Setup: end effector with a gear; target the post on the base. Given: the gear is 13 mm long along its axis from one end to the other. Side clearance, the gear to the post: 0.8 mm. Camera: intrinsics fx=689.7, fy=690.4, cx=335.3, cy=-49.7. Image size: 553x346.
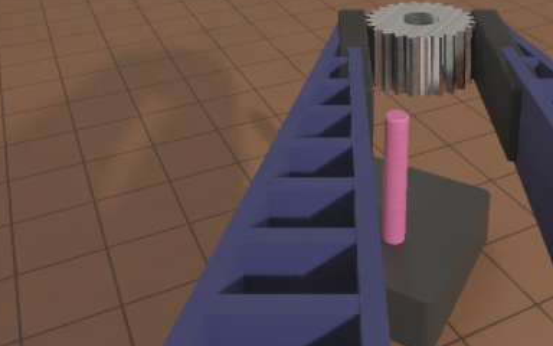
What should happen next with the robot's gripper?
Tilt the gear's top 2 degrees toward the viewer, pivoting on its leading end. Move the gear 6 mm to the left and 37 mm away from the viewer. Then push it straight on.
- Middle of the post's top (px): (396, 114)
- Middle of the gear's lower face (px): (419, 73)
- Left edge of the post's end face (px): (386, 114)
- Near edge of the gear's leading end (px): (419, 94)
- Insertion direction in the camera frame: [0.00, 0.96, 0.28]

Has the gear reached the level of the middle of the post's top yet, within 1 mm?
No
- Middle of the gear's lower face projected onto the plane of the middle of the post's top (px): (415, 193)
